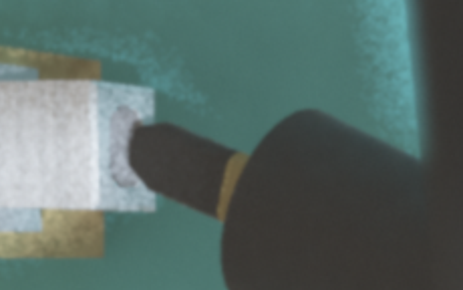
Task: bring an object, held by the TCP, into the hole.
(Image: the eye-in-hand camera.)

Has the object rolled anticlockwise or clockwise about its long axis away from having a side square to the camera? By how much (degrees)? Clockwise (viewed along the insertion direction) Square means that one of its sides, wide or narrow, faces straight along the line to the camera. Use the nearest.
Anticlockwise, 19°

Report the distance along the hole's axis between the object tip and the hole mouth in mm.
2.7 mm

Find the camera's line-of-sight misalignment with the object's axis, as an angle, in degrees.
54°

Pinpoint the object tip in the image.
(137, 146)

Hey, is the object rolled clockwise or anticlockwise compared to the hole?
Anticlockwise

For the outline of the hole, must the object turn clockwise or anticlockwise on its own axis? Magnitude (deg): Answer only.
Clockwise, 7°

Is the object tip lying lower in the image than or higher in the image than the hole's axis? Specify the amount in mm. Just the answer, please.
Higher, 0.1 mm

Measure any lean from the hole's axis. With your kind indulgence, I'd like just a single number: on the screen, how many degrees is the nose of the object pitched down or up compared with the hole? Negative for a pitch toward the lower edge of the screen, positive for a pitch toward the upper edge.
+20°

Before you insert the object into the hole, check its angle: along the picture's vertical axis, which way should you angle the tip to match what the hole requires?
Down

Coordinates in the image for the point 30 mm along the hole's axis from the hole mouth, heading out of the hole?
(450, 149)

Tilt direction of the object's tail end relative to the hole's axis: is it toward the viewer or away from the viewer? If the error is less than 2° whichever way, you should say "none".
Away

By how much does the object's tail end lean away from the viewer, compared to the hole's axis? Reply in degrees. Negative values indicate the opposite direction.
+5

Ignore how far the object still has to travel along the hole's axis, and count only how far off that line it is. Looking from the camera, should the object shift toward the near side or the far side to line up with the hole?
Far side

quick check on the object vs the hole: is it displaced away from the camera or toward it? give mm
toward the camera, 1.8 mm

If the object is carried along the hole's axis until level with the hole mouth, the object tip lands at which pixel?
(110, 146)

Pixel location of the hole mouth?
(127, 147)

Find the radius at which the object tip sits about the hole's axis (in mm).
1.8 mm

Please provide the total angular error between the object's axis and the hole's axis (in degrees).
20°
